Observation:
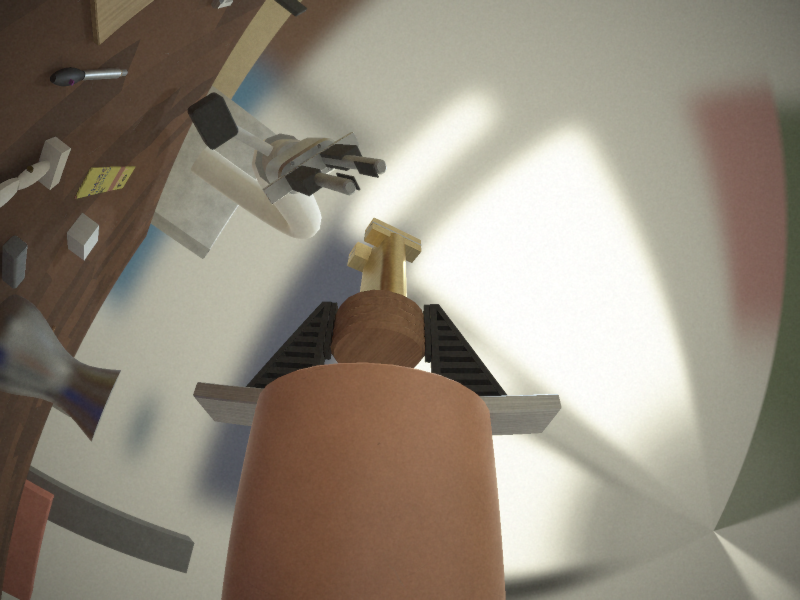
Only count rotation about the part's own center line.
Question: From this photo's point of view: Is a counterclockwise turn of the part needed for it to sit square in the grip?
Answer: Yes
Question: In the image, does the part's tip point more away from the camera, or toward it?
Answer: Away
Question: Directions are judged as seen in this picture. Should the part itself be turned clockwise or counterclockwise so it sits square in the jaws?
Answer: Counterclockwise
